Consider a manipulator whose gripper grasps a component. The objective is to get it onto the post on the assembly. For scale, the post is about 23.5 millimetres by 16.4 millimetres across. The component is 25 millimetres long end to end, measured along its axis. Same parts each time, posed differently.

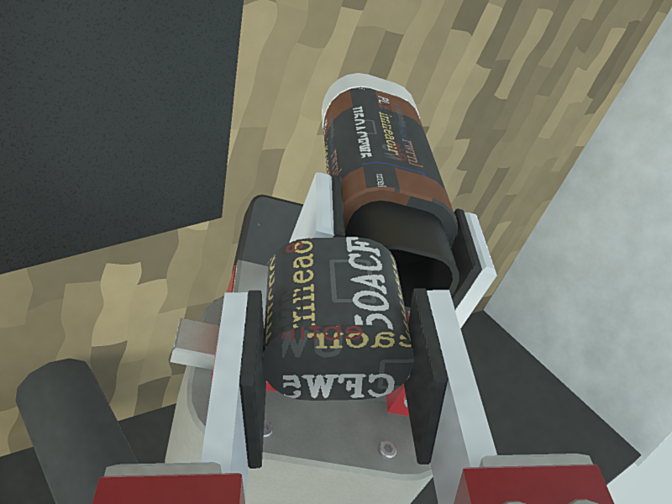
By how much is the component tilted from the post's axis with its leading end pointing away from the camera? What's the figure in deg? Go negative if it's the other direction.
0
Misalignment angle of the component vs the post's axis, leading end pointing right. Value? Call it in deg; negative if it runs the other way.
0
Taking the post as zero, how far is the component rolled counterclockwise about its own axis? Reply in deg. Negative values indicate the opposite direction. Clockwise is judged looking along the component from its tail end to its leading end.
17
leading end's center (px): (332, 274)
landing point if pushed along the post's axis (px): (331, 263)
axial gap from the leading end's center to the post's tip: 0.4 cm

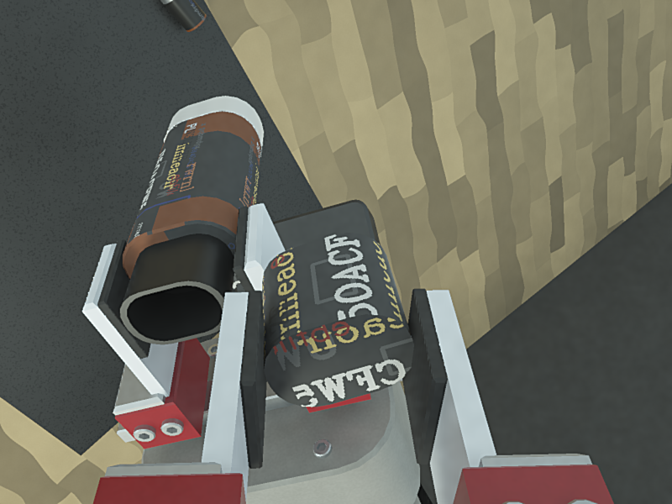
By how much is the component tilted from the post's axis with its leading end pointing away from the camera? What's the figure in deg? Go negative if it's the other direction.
3
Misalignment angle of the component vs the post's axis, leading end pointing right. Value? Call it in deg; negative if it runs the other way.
-3
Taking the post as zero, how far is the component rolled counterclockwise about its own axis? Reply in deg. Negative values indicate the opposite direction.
0
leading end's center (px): (326, 276)
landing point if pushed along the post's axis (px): (325, 269)
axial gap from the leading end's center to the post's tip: 0.2 cm

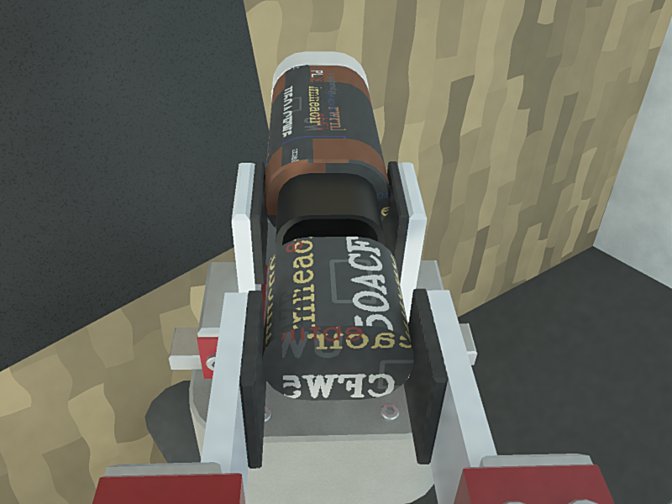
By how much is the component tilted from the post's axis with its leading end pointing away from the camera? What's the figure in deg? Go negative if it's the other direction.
0
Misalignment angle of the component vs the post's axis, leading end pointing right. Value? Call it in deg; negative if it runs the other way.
0
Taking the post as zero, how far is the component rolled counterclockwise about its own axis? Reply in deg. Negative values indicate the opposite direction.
0
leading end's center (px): (332, 273)
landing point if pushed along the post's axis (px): (330, 246)
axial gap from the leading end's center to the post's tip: 0.9 cm

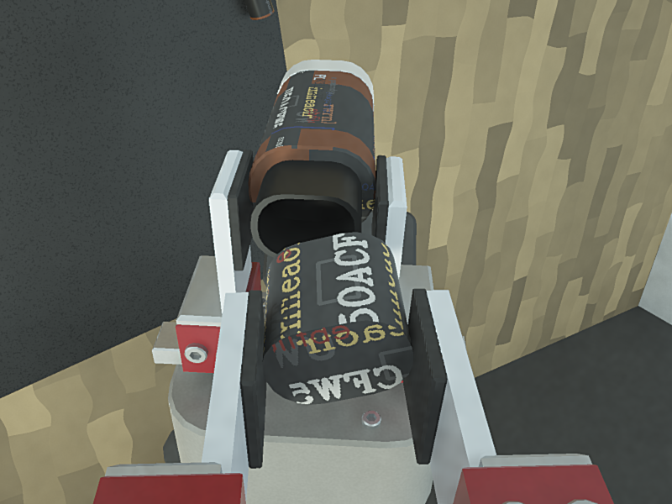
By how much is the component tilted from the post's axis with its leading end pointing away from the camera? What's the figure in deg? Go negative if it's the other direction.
-4
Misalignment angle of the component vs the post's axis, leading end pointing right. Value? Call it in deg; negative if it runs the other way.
-6
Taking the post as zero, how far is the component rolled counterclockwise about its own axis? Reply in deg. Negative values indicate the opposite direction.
15
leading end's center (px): (331, 273)
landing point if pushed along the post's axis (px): (333, 250)
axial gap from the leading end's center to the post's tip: 0.9 cm

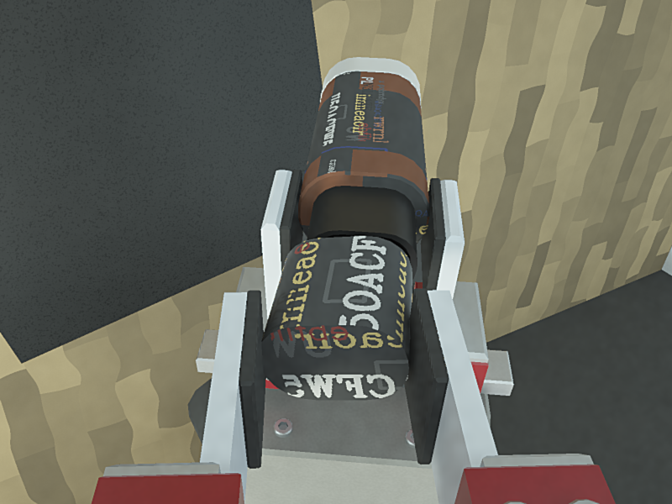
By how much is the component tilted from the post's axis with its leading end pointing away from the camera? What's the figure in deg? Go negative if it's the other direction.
0
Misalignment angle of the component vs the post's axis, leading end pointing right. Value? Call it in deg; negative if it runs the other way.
3
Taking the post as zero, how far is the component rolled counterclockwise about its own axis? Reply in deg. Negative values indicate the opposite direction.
10
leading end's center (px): (347, 273)
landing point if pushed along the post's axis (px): (348, 264)
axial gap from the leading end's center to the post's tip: 0.3 cm
